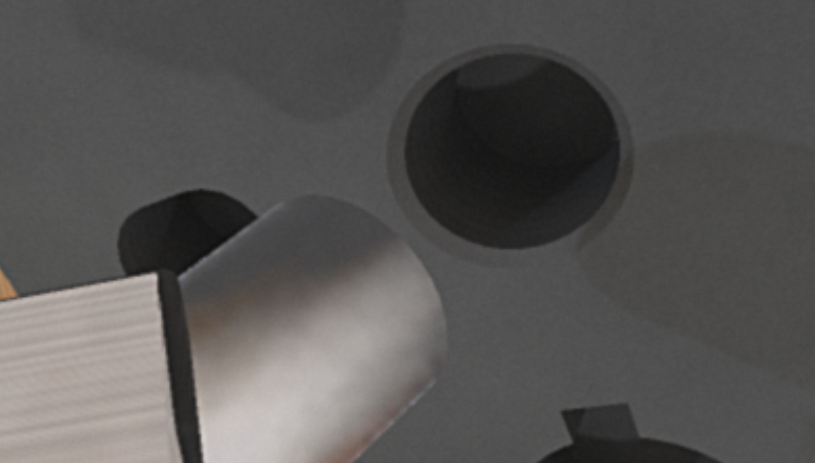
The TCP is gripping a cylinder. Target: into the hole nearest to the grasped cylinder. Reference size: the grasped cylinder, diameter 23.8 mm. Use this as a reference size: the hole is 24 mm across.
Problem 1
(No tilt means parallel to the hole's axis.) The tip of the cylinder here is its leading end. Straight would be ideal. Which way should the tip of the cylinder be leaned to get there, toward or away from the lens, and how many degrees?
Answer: Away from the lens, 8°

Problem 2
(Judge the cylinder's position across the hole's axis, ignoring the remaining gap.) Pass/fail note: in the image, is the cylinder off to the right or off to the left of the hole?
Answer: Off to the left

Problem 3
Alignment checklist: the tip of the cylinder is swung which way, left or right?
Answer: right

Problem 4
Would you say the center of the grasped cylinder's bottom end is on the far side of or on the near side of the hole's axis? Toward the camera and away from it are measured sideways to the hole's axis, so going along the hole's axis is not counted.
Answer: Far side

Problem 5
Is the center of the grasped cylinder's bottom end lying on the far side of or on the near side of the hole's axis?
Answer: Far side

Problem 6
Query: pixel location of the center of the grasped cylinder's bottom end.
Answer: [350, 298]

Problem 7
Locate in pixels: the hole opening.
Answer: [502, 165]

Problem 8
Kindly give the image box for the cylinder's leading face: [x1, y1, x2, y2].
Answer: [270, 202, 442, 385]

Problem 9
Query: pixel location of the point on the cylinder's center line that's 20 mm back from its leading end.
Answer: [218, 410]

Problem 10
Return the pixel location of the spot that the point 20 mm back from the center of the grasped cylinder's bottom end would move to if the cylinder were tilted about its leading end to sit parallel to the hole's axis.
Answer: [268, 425]

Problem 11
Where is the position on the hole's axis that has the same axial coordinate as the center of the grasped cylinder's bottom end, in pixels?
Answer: [419, 311]
